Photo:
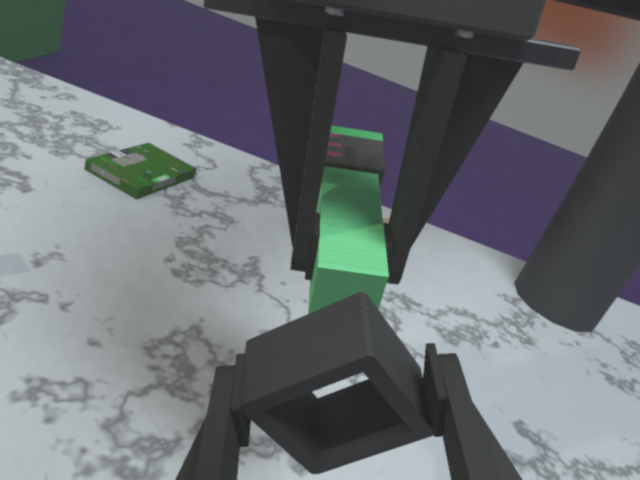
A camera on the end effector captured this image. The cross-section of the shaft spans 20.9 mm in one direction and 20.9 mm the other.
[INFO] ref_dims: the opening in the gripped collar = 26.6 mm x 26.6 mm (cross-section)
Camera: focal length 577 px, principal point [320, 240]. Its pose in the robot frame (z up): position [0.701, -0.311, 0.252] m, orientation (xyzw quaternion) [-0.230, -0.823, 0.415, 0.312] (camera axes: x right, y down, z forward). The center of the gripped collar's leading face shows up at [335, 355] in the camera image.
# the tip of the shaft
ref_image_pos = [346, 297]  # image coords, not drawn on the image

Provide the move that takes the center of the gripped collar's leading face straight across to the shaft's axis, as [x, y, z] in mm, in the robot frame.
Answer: [-2.4, 2.2, 0.5]
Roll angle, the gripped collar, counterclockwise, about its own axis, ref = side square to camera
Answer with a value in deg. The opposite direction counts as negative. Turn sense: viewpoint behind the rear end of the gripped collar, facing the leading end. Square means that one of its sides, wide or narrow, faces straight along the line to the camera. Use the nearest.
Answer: 27
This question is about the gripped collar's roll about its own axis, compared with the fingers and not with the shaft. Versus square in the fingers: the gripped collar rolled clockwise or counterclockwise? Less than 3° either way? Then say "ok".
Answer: counterclockwise
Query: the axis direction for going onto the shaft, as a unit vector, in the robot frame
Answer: [-0.65, -0.74, 0.15]
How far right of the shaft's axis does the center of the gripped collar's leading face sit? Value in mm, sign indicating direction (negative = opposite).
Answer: -3
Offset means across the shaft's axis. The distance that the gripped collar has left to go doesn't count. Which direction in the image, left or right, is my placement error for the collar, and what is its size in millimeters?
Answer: Left, 3 mm
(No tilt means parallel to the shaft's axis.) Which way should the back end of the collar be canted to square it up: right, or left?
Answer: It should be canted left.
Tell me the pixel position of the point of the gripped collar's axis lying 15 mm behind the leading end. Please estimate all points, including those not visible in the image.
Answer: [338, 402]
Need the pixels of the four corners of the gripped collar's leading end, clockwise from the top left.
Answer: [243, 340], [363, 288], [422, 369], [312, 410]
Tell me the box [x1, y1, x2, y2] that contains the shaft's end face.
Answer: [307, 267, 388, 326]
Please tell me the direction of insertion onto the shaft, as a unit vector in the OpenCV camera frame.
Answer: [0.03, -0.61, 0.79]
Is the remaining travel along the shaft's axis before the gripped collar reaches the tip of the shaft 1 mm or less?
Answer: no
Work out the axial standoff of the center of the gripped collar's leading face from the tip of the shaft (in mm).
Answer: 23
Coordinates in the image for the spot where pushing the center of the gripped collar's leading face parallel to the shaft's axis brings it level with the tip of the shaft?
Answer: [336, 296]
